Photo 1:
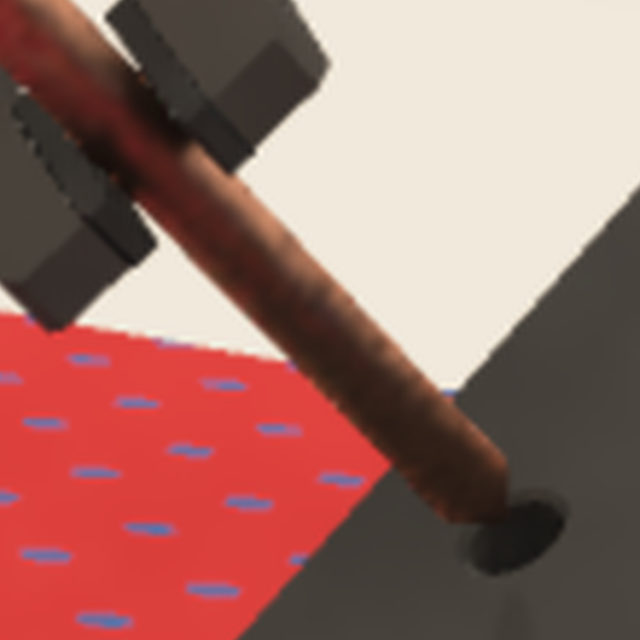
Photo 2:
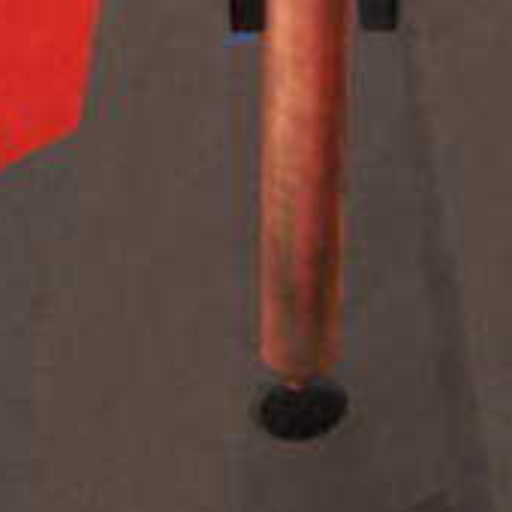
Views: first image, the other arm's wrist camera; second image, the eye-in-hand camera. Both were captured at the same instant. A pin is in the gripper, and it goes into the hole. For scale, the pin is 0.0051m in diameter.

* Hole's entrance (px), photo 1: [512, 531]
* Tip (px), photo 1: [500, 516]
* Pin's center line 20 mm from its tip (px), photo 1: [310, 318]
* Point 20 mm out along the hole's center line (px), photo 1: [389, 284]
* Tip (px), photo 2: [300, 383]
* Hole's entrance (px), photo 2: [301, 401]
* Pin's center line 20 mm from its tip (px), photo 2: [303, 146]
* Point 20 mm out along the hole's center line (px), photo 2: [230, 175]
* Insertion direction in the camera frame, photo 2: [0.29, 0.78, 0.55]
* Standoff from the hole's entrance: 1.6 mm
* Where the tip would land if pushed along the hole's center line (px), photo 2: [305, 399]
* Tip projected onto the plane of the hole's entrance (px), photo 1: [509, 534]
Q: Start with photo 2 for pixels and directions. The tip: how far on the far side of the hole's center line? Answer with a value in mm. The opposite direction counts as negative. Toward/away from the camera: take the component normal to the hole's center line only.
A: 0.1
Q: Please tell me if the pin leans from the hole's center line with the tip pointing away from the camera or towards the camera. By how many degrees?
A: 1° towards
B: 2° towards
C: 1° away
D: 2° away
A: D
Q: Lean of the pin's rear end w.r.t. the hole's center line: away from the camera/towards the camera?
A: Towards
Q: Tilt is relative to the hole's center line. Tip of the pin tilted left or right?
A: Left
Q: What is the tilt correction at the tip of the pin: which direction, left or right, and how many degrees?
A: Right, 13°
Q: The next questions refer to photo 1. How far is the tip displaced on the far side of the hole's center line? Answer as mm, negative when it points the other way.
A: -0.1
